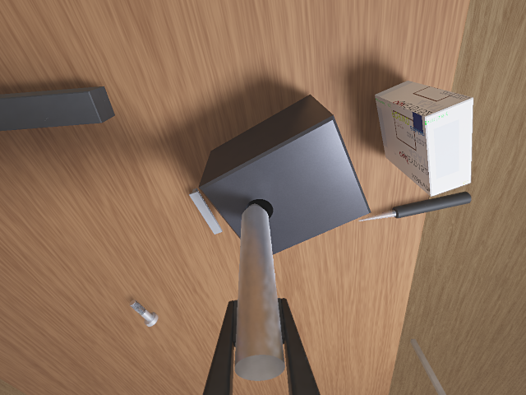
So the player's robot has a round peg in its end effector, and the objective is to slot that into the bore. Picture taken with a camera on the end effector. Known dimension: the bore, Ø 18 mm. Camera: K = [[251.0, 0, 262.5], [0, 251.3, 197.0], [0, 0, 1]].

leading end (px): [254, 209]
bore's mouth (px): [259, 210]
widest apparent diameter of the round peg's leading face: 13 px
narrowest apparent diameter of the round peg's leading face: 11 px
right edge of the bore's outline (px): [273, 210]
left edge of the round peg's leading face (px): [248, 209]
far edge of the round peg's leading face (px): [254, 214]
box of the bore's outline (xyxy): [245, 199, 273, 222]
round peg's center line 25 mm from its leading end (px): [255, 234]
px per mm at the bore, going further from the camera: 1.3
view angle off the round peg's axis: 33°
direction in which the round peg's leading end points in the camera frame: [-0.05, -0.51, 0.86]
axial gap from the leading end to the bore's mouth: 0.3 mm
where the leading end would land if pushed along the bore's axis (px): [254, 208]
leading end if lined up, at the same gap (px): [259, 211]
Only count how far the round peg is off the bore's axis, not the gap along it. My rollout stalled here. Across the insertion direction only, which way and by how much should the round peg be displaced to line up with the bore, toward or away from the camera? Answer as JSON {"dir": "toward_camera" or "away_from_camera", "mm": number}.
{"dir": "away_from_camera", "mm": 1.7}
